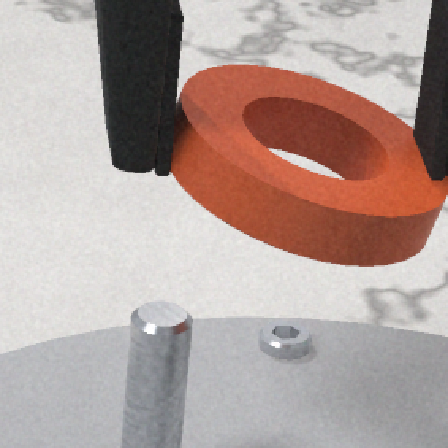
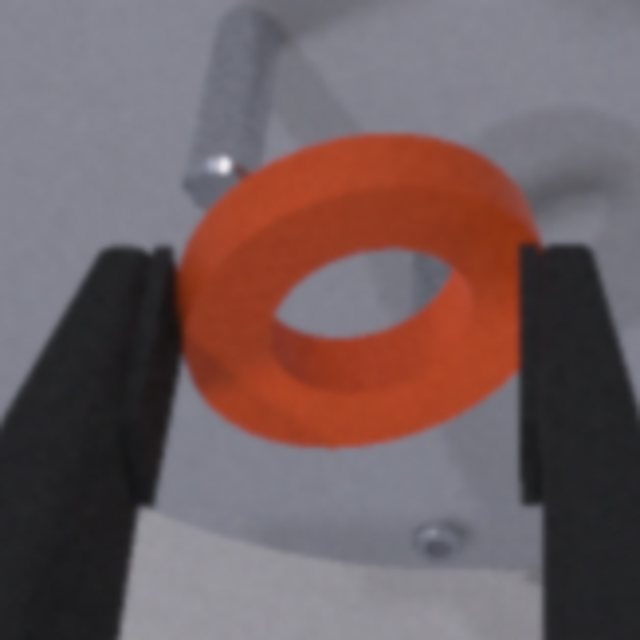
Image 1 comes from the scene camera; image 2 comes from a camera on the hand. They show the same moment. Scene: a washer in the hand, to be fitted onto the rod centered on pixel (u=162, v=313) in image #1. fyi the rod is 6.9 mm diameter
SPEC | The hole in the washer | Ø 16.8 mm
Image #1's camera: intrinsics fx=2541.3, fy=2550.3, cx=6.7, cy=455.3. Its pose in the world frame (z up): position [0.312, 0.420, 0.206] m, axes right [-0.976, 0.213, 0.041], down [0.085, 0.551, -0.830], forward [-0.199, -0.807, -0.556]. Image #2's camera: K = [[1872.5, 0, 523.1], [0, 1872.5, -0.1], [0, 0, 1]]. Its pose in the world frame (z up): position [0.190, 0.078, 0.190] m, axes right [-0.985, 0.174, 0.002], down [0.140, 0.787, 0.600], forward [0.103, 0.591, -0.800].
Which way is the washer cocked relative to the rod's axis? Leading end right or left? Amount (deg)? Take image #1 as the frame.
14.2° left
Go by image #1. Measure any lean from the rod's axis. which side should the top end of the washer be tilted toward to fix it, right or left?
left
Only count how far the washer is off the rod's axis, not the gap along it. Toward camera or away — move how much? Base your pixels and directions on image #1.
6 mm toward the camera.
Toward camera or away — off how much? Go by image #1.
6 mm away from the camera.
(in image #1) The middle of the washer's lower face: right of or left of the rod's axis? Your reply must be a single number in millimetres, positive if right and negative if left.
13
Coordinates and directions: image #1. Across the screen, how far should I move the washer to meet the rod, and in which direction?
13 mm to the left
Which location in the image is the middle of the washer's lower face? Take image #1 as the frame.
(295,188)
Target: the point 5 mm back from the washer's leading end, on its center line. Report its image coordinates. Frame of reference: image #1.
(311,149)
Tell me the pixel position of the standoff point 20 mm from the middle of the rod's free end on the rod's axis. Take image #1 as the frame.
(176,150)
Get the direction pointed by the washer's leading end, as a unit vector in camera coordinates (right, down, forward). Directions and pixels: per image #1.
[-0.28, 0.79, 0.55]
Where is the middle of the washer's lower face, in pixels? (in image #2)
(358,268)
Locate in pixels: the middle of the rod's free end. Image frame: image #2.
(219,192)
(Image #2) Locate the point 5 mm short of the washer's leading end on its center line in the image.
(369,311)
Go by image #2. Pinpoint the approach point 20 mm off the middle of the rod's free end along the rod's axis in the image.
(188,356)
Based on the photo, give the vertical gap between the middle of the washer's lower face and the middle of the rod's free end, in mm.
14
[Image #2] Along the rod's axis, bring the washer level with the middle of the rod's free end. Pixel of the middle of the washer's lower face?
(368,160)
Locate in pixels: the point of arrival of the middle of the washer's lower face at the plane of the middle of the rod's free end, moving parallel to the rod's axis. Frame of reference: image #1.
(282,297)
